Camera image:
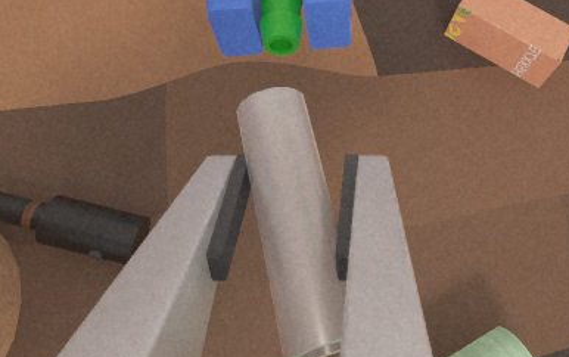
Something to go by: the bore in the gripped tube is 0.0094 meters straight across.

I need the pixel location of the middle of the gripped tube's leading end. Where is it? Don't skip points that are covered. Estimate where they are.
(270, 104)
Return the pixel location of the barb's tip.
(281, 45)
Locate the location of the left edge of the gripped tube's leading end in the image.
(236, 111)
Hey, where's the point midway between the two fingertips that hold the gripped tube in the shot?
(298, 165)
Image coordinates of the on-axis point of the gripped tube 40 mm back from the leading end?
(319, 318)
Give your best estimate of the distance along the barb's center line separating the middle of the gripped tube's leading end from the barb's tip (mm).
10.9 mm
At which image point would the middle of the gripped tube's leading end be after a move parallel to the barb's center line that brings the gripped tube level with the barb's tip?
(271, 58)
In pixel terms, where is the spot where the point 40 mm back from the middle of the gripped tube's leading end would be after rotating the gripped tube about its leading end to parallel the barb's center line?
(266, 327)
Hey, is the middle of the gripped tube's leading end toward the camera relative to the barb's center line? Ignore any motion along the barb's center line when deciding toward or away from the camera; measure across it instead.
No
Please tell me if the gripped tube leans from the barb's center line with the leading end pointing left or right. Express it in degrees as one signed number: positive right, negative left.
-12
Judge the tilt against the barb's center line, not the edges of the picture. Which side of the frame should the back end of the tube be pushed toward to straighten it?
Left
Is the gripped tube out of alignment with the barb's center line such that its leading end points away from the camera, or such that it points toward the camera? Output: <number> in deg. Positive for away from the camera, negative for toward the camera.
-1
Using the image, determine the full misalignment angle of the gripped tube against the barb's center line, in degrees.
12°
